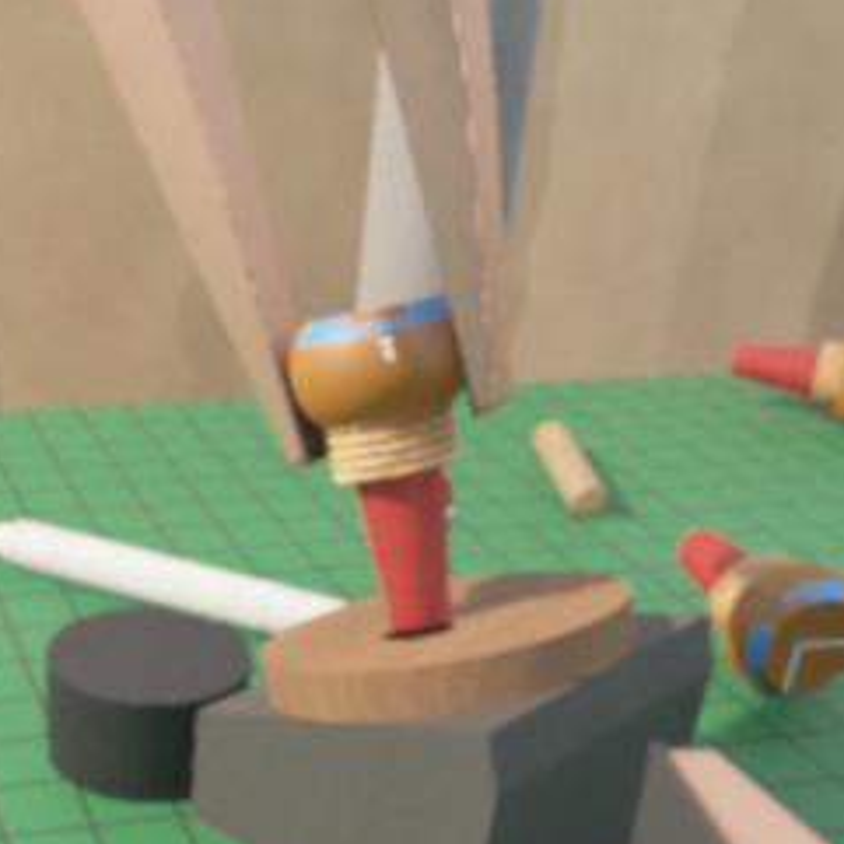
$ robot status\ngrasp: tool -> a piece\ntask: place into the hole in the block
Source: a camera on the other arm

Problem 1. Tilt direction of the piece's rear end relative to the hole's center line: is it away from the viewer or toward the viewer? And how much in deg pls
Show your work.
If it were straight, the piece would be seen about 78° from end-on
It's seen about 78° from end-on
Its rear end leans 78 - 78 = 0°
Answer: 0°
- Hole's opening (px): [419, 629]
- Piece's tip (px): [421, 621]
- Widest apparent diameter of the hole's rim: 74 px
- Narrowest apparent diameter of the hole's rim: 16 px
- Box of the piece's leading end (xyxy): [392, 613, 451, 629]
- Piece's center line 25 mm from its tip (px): [402, 498]
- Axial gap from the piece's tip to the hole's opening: 0.2 mm
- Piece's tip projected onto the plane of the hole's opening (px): [421, 621]
